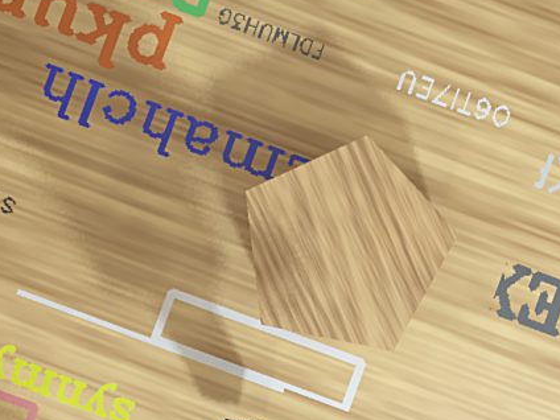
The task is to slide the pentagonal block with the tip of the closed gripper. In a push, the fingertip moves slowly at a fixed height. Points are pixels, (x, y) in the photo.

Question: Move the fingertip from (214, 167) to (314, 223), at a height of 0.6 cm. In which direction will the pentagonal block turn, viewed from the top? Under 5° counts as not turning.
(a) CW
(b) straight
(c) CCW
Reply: b
